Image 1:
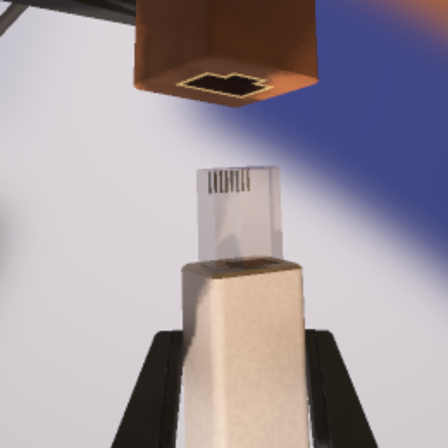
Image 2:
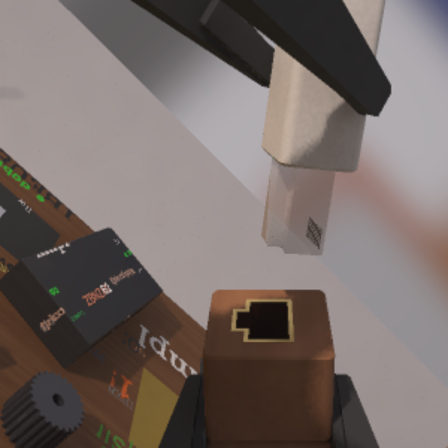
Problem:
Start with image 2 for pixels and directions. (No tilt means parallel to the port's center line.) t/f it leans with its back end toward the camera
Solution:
false

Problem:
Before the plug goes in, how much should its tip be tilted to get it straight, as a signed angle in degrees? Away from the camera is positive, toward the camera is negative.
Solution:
+8°

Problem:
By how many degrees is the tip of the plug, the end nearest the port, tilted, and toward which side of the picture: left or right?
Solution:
8° to the left

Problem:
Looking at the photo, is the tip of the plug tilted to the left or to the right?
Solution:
To the left.

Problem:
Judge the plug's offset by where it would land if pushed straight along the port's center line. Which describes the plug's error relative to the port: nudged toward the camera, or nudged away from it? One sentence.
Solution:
It's nudged away from the camera.

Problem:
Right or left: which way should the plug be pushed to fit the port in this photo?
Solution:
It should be pushed to the left.

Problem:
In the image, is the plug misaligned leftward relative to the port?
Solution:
No
